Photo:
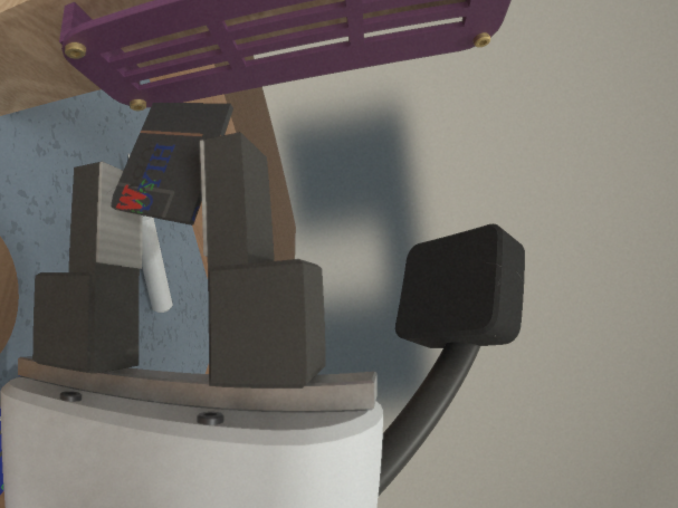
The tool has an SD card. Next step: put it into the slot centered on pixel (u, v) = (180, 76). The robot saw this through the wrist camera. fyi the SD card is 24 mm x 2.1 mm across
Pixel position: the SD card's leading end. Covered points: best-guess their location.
(191, 104)
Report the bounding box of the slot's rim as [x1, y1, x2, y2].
[131, 61, 232, 90]
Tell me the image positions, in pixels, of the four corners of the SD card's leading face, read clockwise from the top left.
(153, 102), (230, 102), (233, 107), (156, 106)
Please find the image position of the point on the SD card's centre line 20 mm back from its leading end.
(165, 171)
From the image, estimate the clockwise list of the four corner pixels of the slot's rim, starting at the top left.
(131, 83), (227, 61), (232, 69), (138, 90)
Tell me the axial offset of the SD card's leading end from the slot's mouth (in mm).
4
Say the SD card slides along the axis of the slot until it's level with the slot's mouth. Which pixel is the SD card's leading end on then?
(191, 89)
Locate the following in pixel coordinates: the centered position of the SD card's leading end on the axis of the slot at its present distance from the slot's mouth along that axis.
(181, 91)
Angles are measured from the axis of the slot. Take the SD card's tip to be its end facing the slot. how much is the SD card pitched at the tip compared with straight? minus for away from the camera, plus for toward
-5°
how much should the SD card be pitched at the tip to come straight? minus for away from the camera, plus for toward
+5°
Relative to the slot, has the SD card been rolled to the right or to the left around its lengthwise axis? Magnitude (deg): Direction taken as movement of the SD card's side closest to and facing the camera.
6 deg left
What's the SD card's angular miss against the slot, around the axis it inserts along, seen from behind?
6 degrees counterclockwise
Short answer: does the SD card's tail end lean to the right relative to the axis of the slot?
No
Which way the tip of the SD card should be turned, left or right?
It should be turned to the left.
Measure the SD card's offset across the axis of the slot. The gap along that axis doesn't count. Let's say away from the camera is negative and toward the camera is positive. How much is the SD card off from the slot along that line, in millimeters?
-7 mm
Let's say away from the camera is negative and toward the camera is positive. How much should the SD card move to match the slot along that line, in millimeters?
+7 mm
